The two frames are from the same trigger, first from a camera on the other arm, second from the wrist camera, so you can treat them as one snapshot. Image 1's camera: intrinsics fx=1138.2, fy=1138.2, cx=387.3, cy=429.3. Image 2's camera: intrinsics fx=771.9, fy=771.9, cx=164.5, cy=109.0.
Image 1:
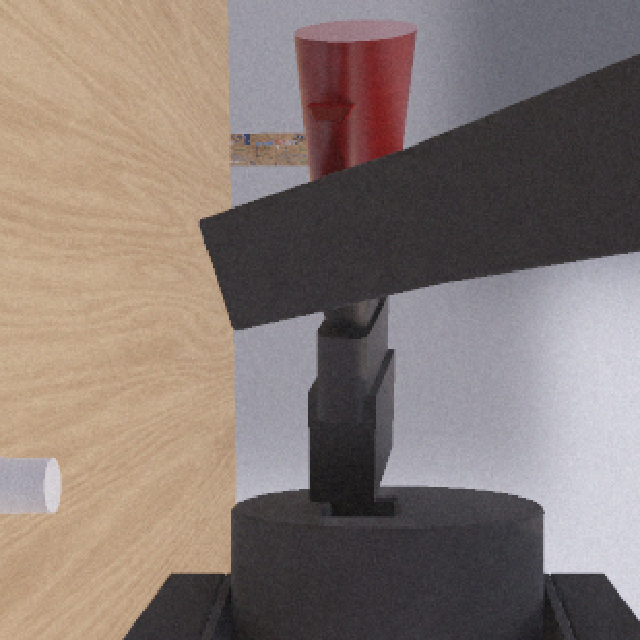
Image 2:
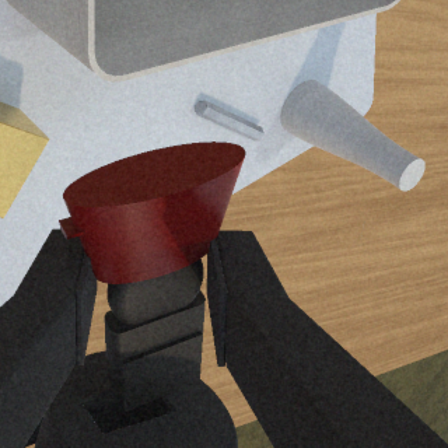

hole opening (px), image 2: (128,405)
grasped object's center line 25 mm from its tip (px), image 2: (156,292)
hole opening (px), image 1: (361,506)
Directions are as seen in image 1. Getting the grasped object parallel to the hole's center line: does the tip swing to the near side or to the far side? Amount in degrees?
19.5 degrees to the near side
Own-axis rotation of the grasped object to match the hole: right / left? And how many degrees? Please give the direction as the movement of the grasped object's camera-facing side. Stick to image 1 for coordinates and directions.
8.0 degrees right
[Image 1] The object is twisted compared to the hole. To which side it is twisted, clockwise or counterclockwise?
Clockwise
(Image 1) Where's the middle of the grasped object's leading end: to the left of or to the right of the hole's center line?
left
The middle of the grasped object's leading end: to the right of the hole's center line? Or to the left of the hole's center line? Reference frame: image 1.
left
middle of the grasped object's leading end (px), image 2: (154,382)
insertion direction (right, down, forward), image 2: [-0.28, 0.90, 0.34]
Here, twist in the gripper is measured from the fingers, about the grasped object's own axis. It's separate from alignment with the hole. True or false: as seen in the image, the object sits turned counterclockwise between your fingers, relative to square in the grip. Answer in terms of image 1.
True
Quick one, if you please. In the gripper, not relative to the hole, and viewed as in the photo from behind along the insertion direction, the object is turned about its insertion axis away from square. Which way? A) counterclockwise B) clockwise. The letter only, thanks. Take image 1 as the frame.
A
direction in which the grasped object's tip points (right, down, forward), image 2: [-0.02, 0.84, 0.54]
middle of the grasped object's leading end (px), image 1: (352,475)
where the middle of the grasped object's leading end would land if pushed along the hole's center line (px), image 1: (352,499)
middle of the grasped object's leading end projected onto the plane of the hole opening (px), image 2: (150,394)
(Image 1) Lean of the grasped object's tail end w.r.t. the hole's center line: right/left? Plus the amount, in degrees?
0.8 degrees right
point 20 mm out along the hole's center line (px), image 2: (157,322)
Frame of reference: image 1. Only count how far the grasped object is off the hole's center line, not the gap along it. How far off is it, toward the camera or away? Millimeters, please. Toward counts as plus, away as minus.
-6.1 mm
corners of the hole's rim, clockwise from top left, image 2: (82,400), (151,382), (173,410), (104,431)
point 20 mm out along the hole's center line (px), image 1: (361,337)
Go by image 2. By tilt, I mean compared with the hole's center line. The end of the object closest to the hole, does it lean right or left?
It leans right.
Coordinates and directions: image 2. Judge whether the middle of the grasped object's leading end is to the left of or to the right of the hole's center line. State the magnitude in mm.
3.2 mm right
